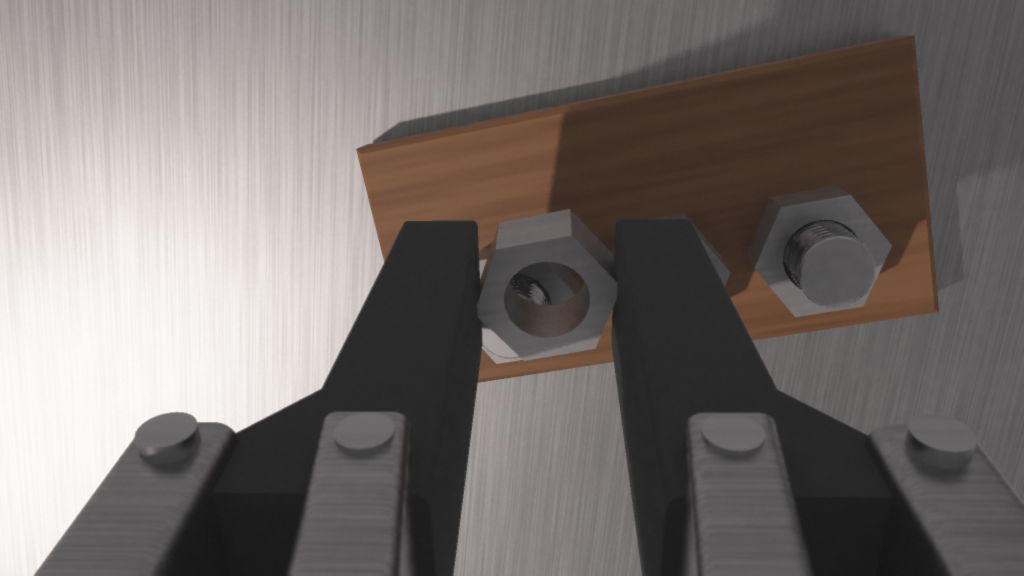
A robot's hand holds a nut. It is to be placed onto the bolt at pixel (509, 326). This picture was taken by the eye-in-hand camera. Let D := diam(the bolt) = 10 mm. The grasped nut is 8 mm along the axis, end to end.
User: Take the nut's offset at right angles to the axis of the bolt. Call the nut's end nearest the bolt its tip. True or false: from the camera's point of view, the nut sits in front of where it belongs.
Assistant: True
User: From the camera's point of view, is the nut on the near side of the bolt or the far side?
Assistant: The near side.
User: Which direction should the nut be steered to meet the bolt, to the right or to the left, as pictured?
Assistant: It should be steered to the left.
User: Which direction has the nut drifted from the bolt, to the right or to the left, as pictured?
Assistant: It has drifted to the right.
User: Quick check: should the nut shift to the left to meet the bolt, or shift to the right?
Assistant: It should shift to the left.
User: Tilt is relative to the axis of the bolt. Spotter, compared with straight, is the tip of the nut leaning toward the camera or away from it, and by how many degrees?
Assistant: Toward the camera, 10°
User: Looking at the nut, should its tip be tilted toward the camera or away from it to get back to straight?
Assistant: away
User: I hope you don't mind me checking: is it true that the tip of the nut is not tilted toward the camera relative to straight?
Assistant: No
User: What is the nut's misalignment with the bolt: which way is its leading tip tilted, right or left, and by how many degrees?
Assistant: Left, 8 degrees
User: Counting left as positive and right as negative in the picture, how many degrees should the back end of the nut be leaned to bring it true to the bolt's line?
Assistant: 8°
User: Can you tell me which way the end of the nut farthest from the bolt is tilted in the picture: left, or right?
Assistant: Right
